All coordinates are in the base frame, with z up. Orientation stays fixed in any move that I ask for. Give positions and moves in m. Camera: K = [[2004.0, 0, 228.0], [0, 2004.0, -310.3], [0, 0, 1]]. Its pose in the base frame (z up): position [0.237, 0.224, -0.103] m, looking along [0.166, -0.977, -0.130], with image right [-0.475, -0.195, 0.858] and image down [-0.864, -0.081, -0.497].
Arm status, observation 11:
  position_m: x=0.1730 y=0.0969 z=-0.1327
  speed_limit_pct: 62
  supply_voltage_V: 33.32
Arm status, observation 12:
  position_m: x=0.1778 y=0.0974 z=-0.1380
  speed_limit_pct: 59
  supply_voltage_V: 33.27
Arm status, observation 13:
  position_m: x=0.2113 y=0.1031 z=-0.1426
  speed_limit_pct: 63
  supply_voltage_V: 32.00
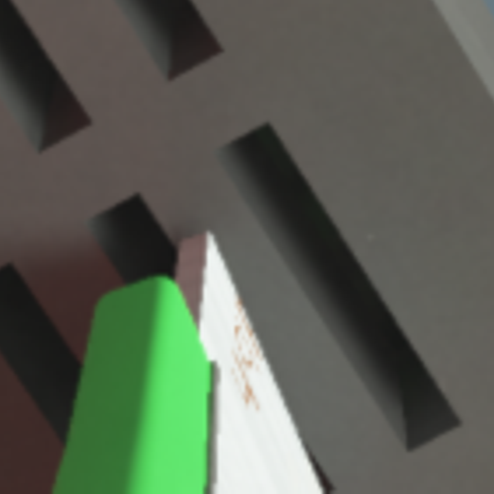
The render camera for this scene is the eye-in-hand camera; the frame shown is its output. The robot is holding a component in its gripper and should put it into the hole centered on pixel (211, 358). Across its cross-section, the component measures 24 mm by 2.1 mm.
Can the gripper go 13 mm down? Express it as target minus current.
x=0.0000 y=0.0000 z=-0.0130
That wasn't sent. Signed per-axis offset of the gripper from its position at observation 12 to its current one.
x=0.0335 y=0.0057 z=-0.0046
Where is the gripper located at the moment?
x=0.2113 y=0.1031 z=-0.1426
